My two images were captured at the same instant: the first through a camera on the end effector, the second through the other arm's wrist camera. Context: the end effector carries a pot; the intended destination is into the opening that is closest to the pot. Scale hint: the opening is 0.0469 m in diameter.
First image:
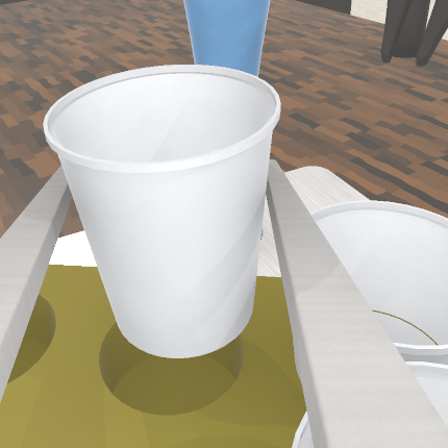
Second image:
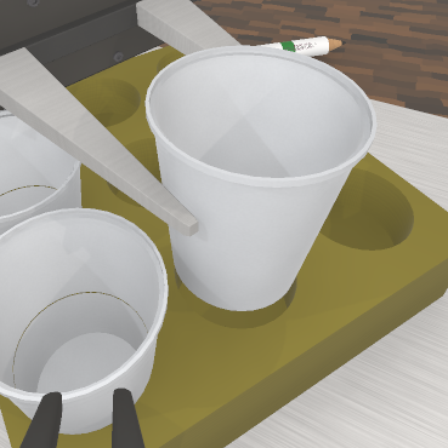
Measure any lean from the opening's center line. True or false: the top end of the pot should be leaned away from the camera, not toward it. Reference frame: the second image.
False
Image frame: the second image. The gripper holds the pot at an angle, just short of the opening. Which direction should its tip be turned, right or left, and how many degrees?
Right, 2 degrees
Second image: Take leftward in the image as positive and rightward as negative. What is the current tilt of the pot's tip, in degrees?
2°
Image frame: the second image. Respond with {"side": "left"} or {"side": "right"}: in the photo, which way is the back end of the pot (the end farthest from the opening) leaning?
{"side": "right"}
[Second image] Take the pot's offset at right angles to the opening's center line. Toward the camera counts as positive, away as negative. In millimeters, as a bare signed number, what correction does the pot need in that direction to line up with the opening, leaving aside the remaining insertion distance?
-5.5
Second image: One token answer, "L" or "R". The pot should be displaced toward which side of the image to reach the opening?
R
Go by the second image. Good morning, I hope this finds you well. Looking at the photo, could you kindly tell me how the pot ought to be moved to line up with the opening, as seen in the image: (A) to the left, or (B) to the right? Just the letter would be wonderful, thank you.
B
